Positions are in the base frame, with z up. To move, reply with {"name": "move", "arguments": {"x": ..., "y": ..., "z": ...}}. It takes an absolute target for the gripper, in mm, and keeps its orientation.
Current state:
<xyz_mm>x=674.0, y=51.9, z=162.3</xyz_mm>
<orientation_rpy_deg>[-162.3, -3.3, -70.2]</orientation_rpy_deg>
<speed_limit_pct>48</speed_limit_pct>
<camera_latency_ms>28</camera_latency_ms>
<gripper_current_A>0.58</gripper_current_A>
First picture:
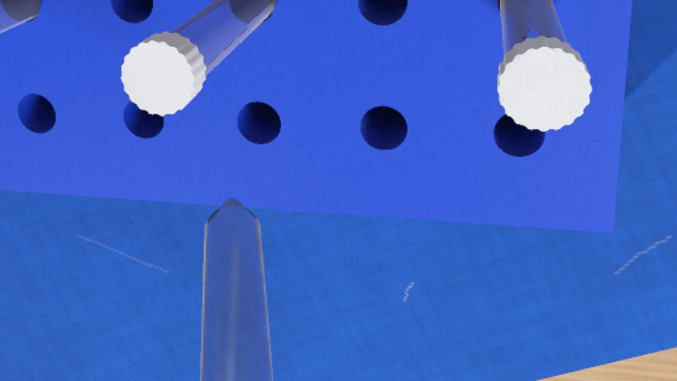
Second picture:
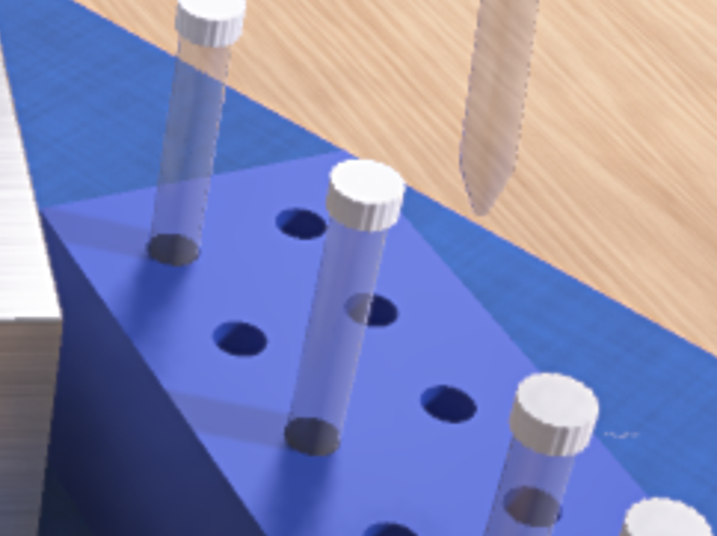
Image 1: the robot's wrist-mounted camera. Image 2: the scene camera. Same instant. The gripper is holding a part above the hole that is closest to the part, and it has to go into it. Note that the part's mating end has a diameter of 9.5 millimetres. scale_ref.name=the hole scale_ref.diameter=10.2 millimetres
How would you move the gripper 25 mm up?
{"name": "move", "arguments": {"x": 674.0, "y": 51.9, "z": 187.3}}
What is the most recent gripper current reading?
0.58 A
